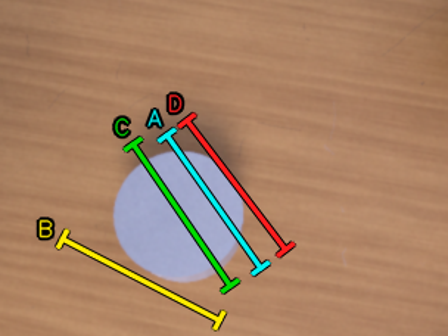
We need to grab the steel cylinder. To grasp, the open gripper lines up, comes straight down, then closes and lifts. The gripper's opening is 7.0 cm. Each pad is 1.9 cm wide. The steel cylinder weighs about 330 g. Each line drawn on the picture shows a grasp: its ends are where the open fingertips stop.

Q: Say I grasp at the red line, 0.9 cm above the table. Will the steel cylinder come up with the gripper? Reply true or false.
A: false
